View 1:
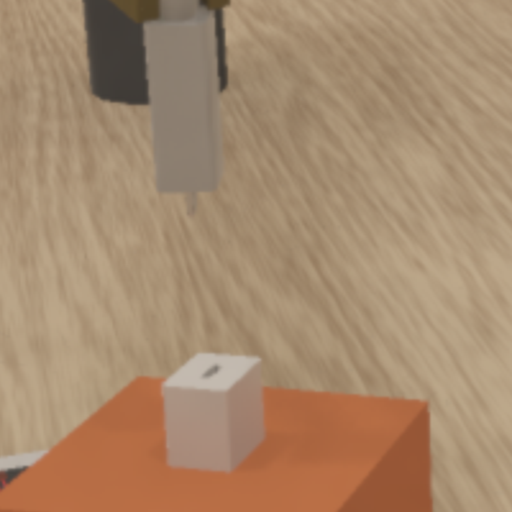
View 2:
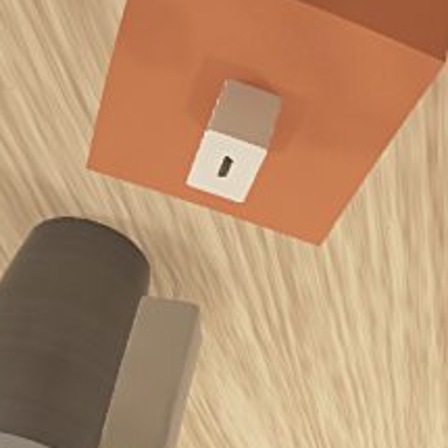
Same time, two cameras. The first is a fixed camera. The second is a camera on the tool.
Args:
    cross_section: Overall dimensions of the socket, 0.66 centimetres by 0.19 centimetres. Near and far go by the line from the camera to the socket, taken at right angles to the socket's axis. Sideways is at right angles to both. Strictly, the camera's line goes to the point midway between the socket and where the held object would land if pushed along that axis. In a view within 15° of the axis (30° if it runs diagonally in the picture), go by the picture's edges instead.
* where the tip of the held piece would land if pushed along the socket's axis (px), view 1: (203, 374)
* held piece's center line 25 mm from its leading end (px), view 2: (145, 422)
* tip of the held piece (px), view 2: (180, 292)
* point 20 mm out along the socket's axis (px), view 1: (205, 262)
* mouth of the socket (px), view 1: (212, 371)
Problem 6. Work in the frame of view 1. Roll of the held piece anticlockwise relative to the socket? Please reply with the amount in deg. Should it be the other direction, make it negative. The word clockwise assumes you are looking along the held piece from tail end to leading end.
15
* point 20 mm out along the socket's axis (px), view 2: (199, 247)
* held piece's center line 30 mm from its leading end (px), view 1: (180, 39)
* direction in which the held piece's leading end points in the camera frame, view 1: [0.02, 0.93, 0.36]
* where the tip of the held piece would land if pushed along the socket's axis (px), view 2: (218, 171)
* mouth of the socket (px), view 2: (225, 167)
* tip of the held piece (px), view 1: (193, 213)
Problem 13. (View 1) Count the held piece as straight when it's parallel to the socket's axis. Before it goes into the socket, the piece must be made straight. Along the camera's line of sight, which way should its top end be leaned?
Away from the camera
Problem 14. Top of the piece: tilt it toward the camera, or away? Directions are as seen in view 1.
Away
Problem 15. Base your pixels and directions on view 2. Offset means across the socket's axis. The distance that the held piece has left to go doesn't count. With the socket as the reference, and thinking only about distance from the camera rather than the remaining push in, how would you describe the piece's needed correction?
Closer to the camera
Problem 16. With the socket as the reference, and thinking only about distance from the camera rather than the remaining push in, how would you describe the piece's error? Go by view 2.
Further from the camera than the target
